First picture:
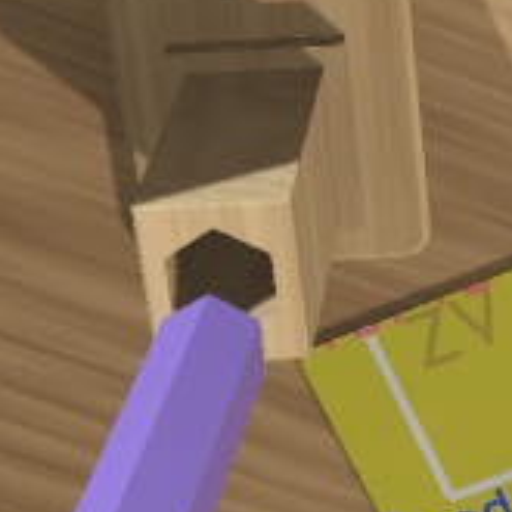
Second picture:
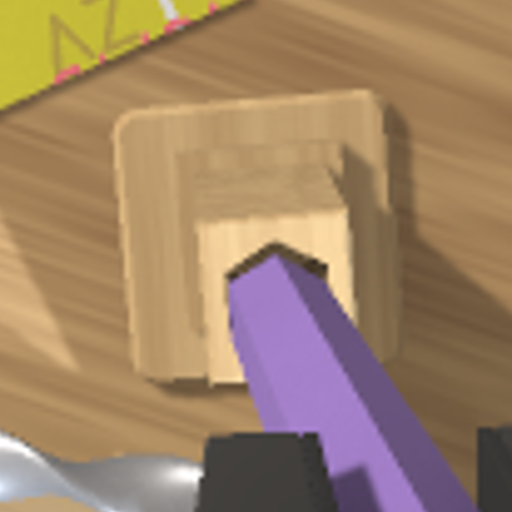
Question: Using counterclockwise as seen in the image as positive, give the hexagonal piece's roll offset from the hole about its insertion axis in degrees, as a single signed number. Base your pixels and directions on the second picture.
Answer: -3.1

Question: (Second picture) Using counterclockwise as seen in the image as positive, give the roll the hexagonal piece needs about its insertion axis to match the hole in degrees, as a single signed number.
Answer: 3.1

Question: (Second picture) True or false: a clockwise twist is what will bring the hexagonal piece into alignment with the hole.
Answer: False

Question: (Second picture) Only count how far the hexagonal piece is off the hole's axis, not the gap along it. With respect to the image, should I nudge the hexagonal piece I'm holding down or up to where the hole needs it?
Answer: down

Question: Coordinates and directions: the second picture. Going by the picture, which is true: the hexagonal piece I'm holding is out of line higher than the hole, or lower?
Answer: higher

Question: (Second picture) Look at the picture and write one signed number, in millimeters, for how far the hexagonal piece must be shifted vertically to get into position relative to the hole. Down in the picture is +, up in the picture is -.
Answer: +1.0 mm

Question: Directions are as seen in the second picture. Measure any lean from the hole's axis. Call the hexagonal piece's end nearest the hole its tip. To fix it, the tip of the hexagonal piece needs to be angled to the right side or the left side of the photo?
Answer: It needs to be angled to the right side.
